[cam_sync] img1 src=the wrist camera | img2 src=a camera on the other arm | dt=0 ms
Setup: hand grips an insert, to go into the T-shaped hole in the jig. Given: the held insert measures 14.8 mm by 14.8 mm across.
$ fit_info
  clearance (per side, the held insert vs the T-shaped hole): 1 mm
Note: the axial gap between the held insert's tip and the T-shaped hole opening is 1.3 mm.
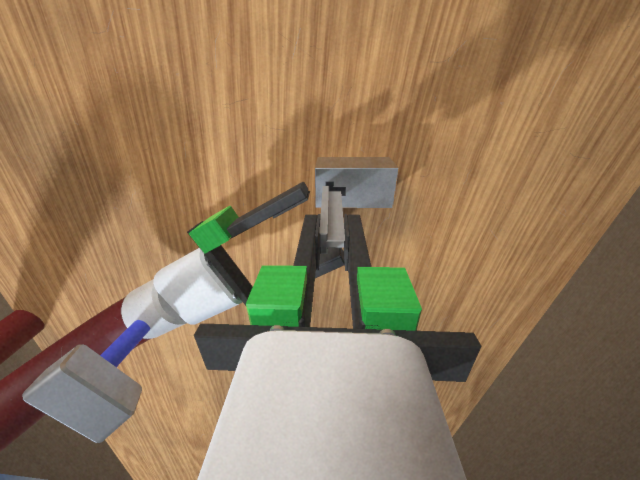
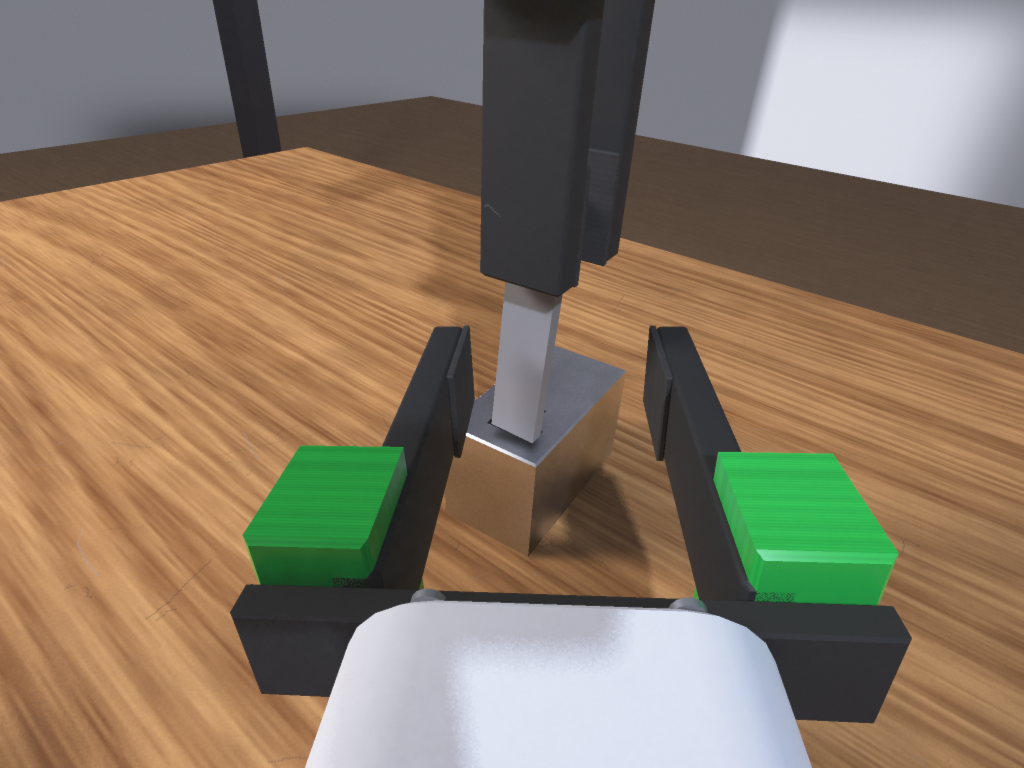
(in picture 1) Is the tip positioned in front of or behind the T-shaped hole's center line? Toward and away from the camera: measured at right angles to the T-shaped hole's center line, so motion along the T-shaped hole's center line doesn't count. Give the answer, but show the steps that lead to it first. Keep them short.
Picture 1: tip at [331, 194], T-shaped hole at [335, 191]
Picture 2: tip at [523, 423], T-shaped hole at [523, 419]
Let g be the gap along the axis, d the offset away from picture 1's camera, and s the offset to the right in picture 1
s ≈ -3.1 mm
In picture 1 it looks 2.3 mm out along the axis: 0.33 g + 0.94 d + 0.02 s = 2.3
In picture 2 it looks -1.2 mm out along the axis: 0.8 g - 0.28 d + 0.53 s = -1.2
Solving: g = 1.3 mm, d = 2.1 mm
Answer: Behind

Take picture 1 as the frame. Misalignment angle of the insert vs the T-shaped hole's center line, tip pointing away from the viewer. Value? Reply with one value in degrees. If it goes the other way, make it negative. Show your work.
If it were straight, the insert would be seen about 20° from end-on
It's seen about 23° from end-on
Its rear end leans 23 - 20 = 3° away from the viewer, so its tip points toward the viewer
Answer: -3

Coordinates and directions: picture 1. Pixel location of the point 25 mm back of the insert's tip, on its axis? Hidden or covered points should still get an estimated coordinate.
[331, 207]

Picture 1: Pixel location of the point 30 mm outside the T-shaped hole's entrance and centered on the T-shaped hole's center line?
[336, 205]

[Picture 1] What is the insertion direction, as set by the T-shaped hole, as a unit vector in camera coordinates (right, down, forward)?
[0.07, -0.50, 0.87]

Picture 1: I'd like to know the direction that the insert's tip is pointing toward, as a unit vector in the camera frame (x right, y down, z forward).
[0.06, -0.54, 0.84]

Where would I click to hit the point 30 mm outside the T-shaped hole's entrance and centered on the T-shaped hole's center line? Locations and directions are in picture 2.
[528, 337]

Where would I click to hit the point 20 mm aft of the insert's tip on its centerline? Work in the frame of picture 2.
[531, 370]

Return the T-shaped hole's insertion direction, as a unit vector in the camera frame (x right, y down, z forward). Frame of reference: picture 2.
[-0.04, 0.83, 0.56]

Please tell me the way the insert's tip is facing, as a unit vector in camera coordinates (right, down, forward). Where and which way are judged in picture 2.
[-0.10, 0.81, 0.57]

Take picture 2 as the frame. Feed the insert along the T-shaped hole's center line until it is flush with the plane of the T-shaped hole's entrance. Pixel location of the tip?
[523, 426]

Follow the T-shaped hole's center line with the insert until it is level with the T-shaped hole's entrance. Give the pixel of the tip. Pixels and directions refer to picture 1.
[331, 193]
